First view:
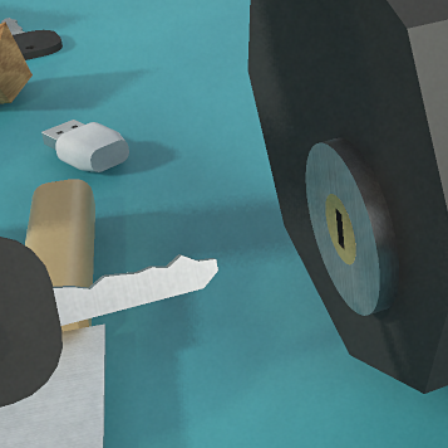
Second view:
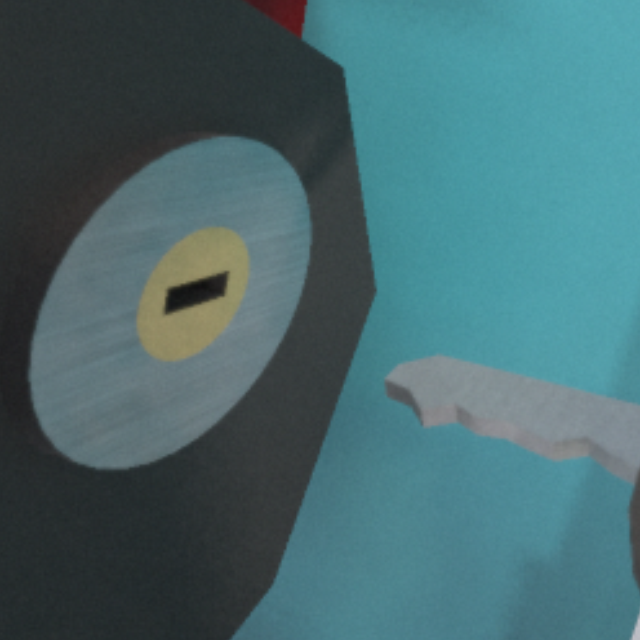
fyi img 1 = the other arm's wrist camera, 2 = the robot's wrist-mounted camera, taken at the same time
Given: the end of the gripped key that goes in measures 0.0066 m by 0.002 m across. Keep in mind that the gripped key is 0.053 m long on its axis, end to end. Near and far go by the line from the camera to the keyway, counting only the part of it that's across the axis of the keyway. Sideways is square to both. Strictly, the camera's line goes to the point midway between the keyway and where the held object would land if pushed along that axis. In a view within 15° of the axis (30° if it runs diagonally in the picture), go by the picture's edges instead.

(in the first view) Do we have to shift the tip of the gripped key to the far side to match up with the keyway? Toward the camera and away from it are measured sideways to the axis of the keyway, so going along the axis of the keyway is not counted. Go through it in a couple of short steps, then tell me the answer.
The first view: leading end at (215, 264), keyway at (340, 229)
The second view: leading end at (392, 380), keyway at (197, 292)
Let g be the gap along the axis, d the offset away from the first view's camera, and s the offset downward in the first view
s ≈ -0.3 mm
In the first view it looks 22.1 mm out along the axis: 0.95 g + 0.32 d = 22.1
In the second view it looks 3.7 mm across the axis (down is positive): 0.56 d - 0.83 s = 3.7
Solving: g = 21.2 mm, d = 6.2 mm
So: No
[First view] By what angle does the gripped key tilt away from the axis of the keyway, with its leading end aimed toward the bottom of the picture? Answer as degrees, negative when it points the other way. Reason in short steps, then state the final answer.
Leading end at (215, 264)
30 mm back along its center line: (34, 310)
If it were straight, that would be at (36, 316)
The difference has a component of 6.7 px toward the top of the picture
At about 6.31 px/mm, that's 6.7 / 6.31 = 1.1 mm
Its back end leans asin(1.1 / 30) = 2° that way, so its leading end points toward the bottom of the picture
So: 2
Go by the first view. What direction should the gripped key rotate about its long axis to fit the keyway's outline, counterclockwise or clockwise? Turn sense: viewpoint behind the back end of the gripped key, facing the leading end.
Clockwise
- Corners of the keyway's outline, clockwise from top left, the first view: (335, 207), (341, 214), (344, 250), (338, 243)
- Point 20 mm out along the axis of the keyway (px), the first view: (230, 261)
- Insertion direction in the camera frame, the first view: [0.90, -0.23, 0.36]
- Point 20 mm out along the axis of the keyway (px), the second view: (368, 330)
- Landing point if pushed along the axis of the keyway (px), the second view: (214, 337)
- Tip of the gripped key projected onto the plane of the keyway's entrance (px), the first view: (329, 230)
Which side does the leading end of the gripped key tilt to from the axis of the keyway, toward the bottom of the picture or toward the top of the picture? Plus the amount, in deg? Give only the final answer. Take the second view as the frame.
Up, 1 deg
